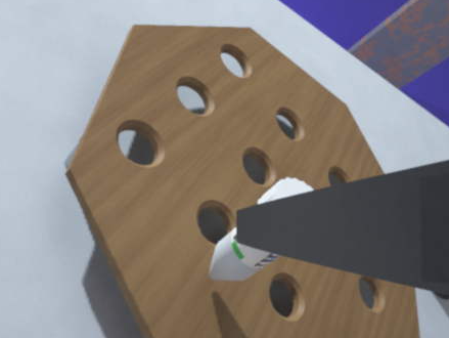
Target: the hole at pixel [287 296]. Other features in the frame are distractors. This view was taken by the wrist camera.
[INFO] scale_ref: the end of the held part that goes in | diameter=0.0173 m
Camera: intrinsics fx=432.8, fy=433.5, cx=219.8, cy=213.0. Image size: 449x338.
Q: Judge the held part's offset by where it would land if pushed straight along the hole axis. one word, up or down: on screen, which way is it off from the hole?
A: up
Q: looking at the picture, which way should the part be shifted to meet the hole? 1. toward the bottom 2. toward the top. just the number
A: 1
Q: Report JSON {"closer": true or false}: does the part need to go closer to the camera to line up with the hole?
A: {"closer": false}
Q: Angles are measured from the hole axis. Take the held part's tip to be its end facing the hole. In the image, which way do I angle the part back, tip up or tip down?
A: Tip up
